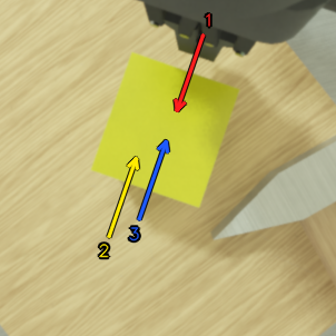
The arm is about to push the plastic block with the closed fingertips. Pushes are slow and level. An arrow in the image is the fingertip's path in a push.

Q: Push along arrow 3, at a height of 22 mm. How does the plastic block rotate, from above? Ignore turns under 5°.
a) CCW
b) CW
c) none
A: c

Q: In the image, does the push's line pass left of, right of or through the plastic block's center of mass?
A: Through it

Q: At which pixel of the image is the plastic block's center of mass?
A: (167, 133)

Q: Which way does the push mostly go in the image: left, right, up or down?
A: up

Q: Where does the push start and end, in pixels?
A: From (139, 219) to (166, 141)
